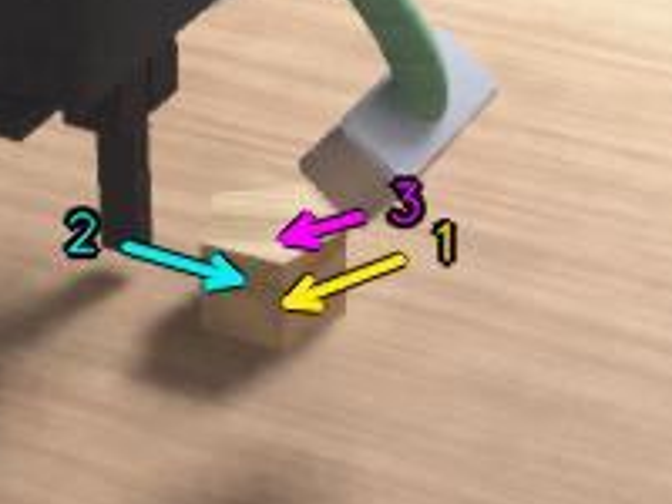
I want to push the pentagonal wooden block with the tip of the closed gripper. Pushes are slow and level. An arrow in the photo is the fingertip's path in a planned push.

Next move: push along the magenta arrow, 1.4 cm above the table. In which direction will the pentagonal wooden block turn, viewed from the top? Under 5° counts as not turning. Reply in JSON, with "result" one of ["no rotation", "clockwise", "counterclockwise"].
{"result": "counterclockwise"}
